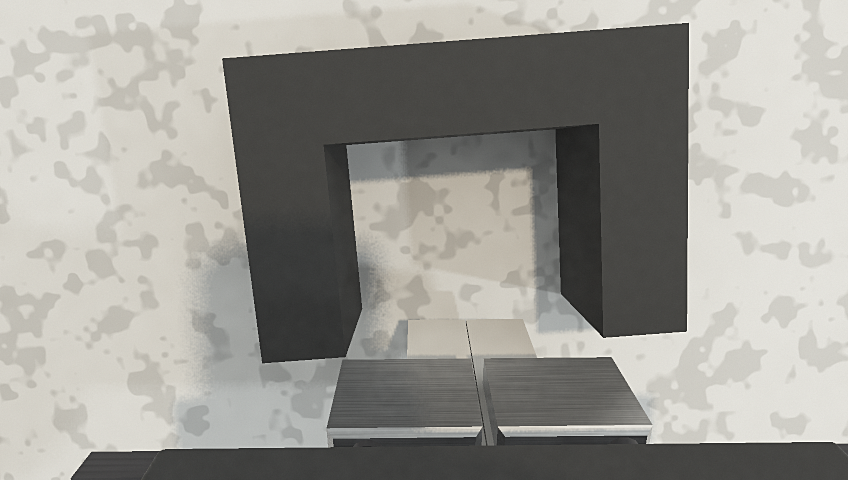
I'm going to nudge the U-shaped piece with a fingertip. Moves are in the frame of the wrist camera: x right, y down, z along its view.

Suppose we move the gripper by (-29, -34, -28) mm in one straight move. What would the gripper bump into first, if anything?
The U-shaped piece

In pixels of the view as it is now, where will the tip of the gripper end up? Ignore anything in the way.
(310, 178)

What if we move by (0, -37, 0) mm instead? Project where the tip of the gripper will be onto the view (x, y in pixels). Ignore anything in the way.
(464, 175)

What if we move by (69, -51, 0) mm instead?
(770, 113)

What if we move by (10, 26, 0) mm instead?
(510, 457)

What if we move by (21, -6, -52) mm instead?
(656, 368)

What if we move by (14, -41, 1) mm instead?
(525, 159)
